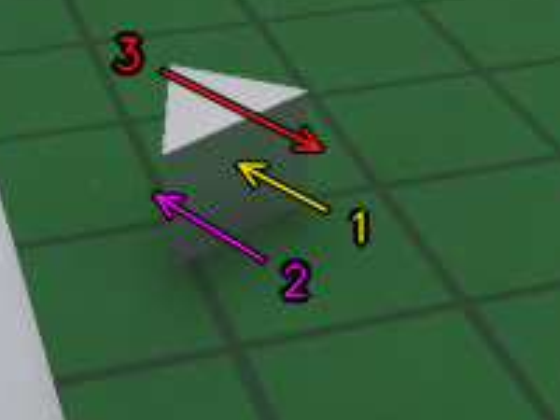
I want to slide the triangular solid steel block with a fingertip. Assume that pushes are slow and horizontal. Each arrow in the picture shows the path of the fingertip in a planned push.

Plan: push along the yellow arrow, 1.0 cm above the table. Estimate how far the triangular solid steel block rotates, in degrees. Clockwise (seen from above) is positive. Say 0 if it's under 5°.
-44

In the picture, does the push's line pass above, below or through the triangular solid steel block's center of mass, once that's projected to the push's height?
Above it

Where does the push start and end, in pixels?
From [326, 210] to [240, 164]
